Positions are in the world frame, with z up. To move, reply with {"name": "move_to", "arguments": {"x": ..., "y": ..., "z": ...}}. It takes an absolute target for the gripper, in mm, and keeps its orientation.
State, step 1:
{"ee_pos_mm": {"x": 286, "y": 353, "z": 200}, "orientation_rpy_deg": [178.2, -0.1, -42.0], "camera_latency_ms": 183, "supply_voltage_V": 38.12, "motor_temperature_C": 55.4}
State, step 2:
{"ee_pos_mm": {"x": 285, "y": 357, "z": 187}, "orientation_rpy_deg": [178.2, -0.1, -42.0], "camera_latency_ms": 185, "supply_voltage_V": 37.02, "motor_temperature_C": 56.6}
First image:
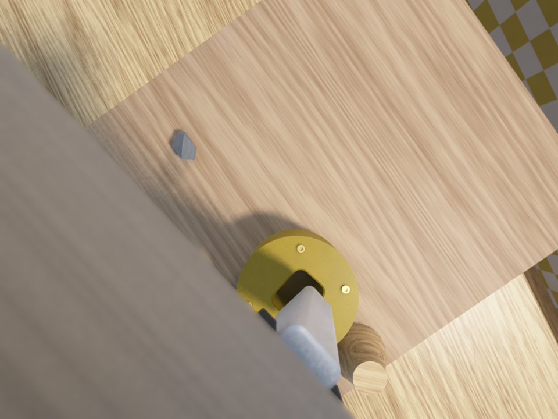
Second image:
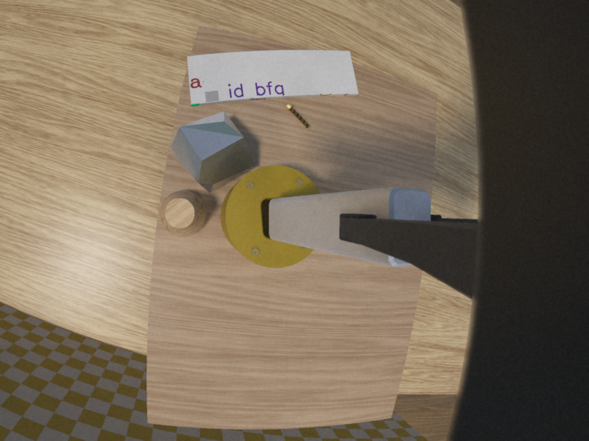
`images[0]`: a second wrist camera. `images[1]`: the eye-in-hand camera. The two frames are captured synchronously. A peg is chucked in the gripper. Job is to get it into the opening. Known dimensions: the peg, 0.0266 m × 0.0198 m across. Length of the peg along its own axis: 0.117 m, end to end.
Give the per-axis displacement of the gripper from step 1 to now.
{"x": -1, "y": 4, "z": -13}
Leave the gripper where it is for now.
{"name": "move_to", "arguments": {"x": 285, "y": 357, "z": 187}}
